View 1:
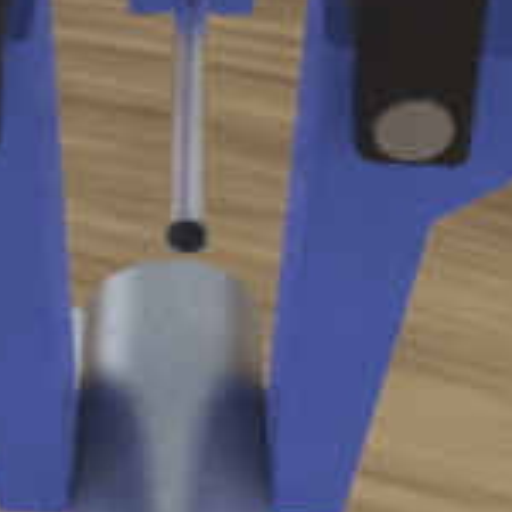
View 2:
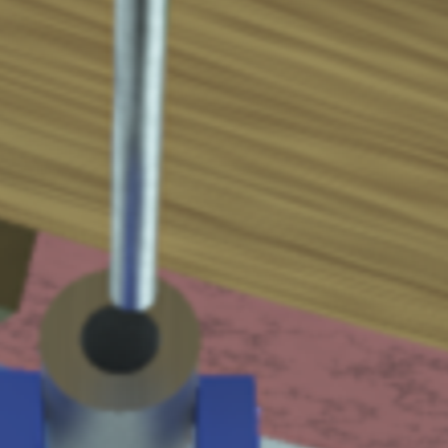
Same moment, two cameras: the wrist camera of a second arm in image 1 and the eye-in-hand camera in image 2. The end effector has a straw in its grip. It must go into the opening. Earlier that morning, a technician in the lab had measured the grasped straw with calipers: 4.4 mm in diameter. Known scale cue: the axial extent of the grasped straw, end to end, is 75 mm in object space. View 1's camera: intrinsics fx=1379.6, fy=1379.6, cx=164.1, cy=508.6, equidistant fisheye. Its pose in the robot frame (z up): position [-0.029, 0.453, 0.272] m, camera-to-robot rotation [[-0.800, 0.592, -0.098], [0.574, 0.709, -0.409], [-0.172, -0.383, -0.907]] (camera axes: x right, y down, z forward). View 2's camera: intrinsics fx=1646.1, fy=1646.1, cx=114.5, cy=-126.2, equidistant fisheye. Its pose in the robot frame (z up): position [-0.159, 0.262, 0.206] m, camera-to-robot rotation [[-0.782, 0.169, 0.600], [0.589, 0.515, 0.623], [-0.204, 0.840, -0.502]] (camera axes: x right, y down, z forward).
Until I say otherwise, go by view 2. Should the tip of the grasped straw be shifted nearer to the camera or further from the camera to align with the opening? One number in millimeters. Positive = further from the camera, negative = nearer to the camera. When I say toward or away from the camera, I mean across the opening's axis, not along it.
0.3
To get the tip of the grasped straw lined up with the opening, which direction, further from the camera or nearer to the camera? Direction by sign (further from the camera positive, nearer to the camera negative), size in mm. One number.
0.3
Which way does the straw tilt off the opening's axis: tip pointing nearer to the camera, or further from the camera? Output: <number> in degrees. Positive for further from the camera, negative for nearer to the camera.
-10
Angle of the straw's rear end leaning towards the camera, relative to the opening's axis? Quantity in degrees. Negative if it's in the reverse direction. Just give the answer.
-10
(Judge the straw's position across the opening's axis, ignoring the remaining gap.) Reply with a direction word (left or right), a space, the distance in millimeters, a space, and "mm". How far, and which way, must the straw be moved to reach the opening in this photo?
left 1.2 mm
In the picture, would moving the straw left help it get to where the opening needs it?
Yes
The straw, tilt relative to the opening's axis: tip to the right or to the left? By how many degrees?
0°
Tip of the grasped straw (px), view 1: [187, 236]
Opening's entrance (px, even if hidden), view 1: [173, 322]
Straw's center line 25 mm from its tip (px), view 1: [189, 111]
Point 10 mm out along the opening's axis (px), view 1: [174, 246]
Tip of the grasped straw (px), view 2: [133, 292]
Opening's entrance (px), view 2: [120, 338]
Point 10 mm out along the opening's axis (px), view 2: [120, 294]
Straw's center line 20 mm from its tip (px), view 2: [137, 154]
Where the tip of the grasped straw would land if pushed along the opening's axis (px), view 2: [132, 341]
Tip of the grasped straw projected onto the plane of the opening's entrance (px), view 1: [186, 321]
